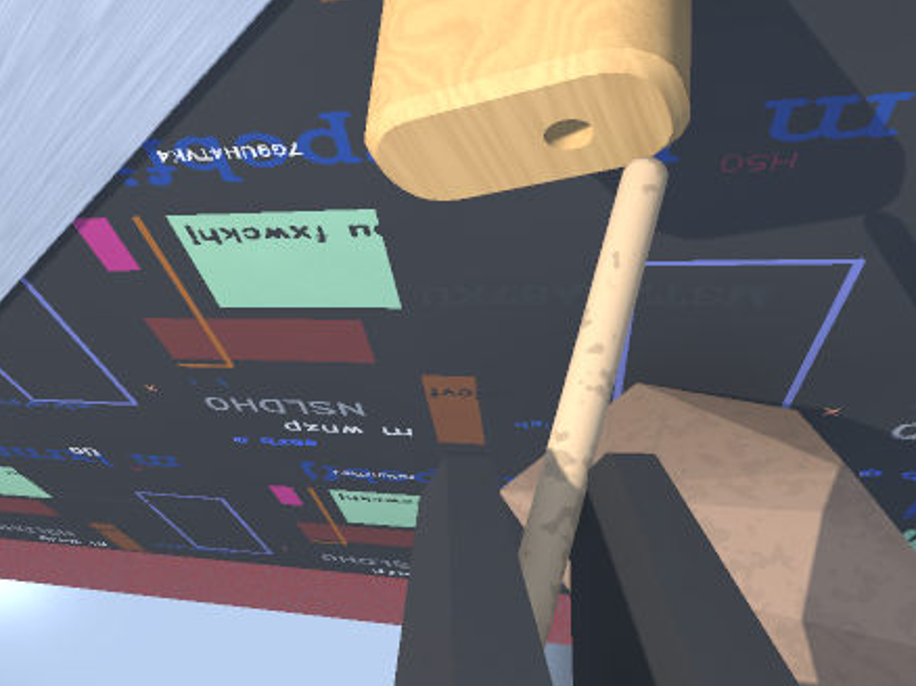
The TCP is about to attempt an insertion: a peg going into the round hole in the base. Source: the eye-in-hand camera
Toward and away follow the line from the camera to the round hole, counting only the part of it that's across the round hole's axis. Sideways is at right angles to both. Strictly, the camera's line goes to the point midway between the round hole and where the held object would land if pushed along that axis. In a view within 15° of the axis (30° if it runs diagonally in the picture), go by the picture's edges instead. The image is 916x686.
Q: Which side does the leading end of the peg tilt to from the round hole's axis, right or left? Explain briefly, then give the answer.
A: Leading end at [649, 160]
30 mm back along its center line: [580, 416]
If it were straight, that would be at [641, 420]
The difference has a component of 60.8 px left
At about 11.1 px/mm, that's 60.8 / 11.1 = 5.5 mm
Its back end leans asin(5.5 / 30) = 11° that way, so its leading end points right
Answer: Right
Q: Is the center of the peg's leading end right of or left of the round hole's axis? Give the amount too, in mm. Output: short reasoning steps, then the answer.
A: Leading end at [649, 160], round hole at [569, 134]
Gap along the axis ≈ 0.2 mm
Pushed straight in, it lands at [649, 158]
Its miss has a component of 81.5 px right
Scale that way ≈ 10.28 px/mm
Offset = 81.5 / 10.28 = 7.9 mm
Answer: Right, 7.9 mm
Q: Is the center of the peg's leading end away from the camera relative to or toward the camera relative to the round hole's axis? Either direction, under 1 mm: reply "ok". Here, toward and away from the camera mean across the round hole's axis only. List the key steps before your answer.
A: Leading end at [649, 160], round hole at [569, 134]
Gap along the axis ≈ 0.2 mm
Pushed straight in, it lands at [649, 158]
Its miss has a component of 29.1 px away from the camera
Scale that way ≈ 5.89 px/mm
Offset = 29.1 / 5.89 = 4.9 mm
Answer: Away
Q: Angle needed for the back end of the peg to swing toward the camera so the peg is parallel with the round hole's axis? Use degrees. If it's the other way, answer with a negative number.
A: +1
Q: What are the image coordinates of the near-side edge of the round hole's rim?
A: [568, 119]
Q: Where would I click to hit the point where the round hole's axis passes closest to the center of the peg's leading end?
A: [568, 136]
